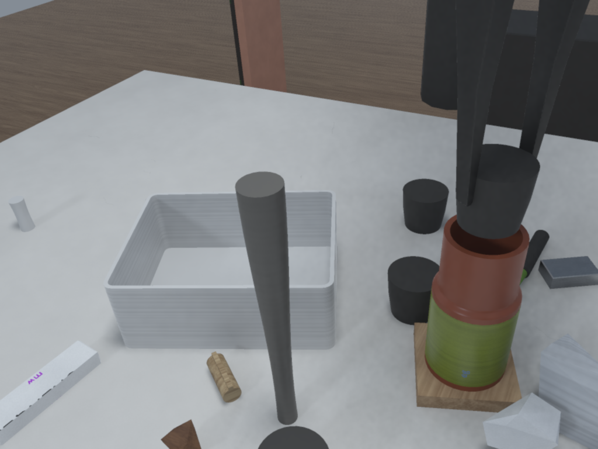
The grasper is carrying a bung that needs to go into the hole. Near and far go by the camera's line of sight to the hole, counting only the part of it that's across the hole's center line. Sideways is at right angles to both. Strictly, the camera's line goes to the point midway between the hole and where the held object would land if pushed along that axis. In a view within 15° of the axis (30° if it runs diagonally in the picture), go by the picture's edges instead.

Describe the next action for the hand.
It's lined up and straight, so guide it straight in.
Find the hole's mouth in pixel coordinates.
(485, 233)
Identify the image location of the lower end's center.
(488, 220)
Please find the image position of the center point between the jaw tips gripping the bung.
(494, 189)
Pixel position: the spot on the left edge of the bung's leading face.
(457, 216)
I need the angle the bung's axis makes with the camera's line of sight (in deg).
56
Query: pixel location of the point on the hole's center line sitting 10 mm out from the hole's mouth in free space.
(488, 216)
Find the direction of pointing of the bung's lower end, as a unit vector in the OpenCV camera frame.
[0.06, 0.81, 0.59]
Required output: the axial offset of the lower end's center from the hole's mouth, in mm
7.2
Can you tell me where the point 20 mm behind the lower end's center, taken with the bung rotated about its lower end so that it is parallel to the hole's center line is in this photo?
(494, 184)
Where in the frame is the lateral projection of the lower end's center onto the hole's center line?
(488, 220)
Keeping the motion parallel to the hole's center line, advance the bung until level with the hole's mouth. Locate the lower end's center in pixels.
(485, 233)
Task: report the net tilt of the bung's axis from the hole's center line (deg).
0
